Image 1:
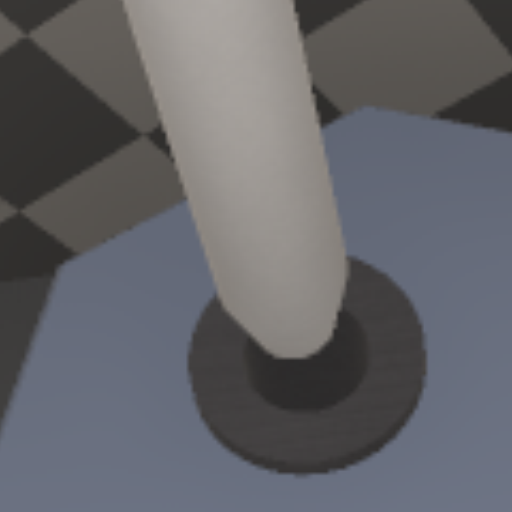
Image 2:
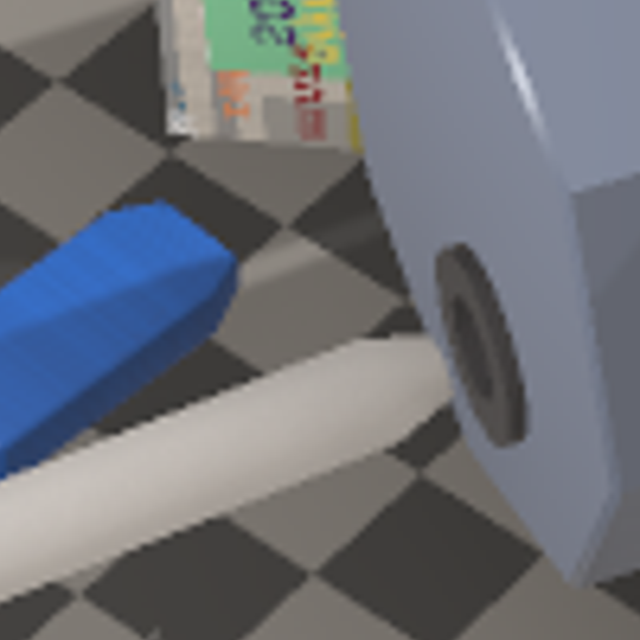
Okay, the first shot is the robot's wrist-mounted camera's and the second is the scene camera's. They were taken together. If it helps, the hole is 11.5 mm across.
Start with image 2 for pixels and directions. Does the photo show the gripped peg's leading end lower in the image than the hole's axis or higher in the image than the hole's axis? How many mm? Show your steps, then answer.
Tip at [438, 366], hole at [472, 348]
Gap along the axis ≈ 3.9 mm
Pushed straight in, it lands at [474, 355]
Its miss has a component of 7.7 px toward the bottom of the picture
Scale that way ≈ 9.74 px/mm
Offset = 7.7 / 9.74 = 0.8 mm
Answer: 0.8 mm lower
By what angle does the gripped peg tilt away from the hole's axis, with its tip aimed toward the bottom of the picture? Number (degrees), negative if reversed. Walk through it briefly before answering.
Tip at [438, 366]
30 mm back along its center line: [166, 475]
If it were straight, that would be at [158, 453]
The difference has a component of 23.3 px toward the bottom of the picture
At about 9.93 px/mm, that's 23.3 / 9.93 = 2.3 mm
Its tail end leans asin(2.3 / 30) = 4° that way, so its tip points toward the top of the picture
Answer: -4
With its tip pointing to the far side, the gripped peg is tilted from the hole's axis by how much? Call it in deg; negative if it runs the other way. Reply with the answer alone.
0
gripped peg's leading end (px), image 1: [295, 324]
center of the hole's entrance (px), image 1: [306, 355]
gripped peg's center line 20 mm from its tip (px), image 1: [252, 162]
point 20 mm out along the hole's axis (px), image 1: [283, 207]
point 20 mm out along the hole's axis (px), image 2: [287, 405]
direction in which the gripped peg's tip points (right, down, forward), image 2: [0.88, -0.35, 0.31]
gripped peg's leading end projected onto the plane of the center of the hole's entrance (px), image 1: [299, 350]
